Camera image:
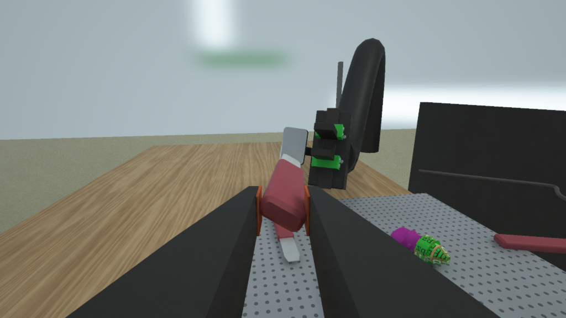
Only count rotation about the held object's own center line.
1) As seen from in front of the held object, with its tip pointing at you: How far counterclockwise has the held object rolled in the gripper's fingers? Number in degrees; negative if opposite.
30

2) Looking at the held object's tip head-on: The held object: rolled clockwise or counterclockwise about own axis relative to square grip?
Counterclockwise

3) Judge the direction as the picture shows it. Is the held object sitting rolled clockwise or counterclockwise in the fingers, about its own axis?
Clockwise

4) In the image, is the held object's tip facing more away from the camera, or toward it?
Away
